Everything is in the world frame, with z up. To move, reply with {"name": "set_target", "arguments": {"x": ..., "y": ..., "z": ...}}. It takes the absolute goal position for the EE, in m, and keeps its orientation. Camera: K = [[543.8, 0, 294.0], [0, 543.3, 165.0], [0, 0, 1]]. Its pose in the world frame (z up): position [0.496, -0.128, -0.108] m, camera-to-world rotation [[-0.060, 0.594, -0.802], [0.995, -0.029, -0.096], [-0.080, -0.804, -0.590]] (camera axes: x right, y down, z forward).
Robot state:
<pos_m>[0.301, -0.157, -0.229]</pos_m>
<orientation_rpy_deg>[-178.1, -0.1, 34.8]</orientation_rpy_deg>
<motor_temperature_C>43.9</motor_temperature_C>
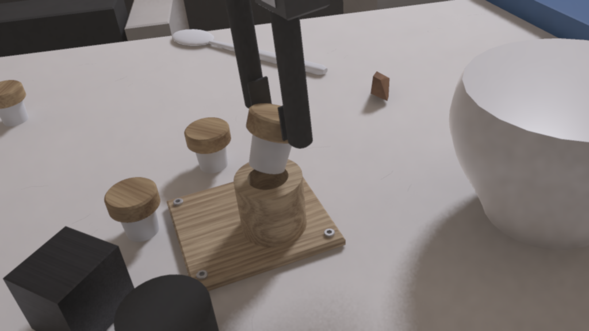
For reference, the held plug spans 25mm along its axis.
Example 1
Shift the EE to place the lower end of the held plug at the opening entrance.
{"name": "set_target", "arguments": {"x": 0.301, "y": -0.157, "z": -0.235}}
